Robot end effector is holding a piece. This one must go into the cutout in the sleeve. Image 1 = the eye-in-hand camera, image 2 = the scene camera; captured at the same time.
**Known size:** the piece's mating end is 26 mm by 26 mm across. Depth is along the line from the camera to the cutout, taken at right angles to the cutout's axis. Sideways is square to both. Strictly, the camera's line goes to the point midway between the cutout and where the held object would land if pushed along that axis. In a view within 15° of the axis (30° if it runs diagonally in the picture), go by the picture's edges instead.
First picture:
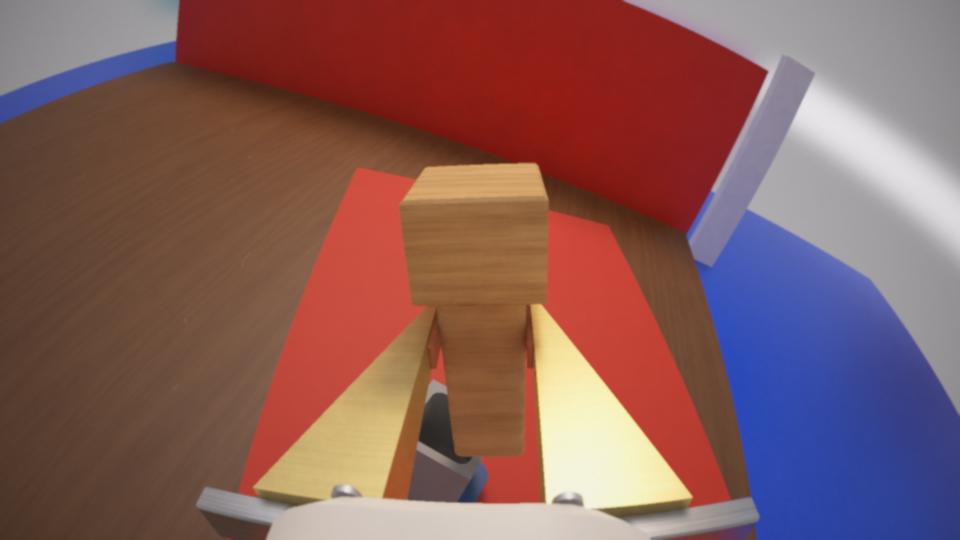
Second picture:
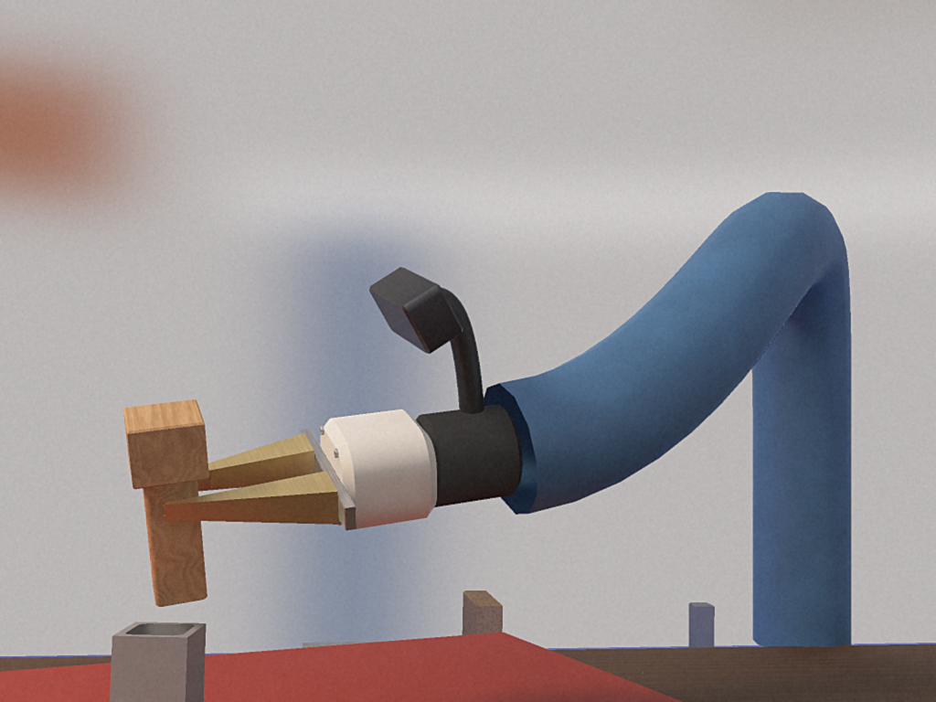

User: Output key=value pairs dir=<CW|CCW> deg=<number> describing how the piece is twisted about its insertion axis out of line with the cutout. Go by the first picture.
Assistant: dir=CCW deg=20
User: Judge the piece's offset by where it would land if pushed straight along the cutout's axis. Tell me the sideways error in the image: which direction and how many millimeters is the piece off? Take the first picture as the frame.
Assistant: Right, 15.7 mm
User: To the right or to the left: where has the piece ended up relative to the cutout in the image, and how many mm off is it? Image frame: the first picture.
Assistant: To the right, 15.7 mm
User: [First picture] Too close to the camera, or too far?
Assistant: Too close.
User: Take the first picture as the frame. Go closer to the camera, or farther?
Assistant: Farther.
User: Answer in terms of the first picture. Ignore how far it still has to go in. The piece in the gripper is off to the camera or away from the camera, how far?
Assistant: To the camera, 6.0 mm.
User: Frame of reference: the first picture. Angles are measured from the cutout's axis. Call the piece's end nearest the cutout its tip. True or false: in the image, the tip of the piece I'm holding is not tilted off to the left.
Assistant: True
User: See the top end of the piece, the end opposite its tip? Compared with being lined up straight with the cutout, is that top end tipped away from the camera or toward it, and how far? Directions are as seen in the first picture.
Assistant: Away from the camera, 3 degrees.
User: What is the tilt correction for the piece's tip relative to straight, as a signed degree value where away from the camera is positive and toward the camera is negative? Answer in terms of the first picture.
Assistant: +3°
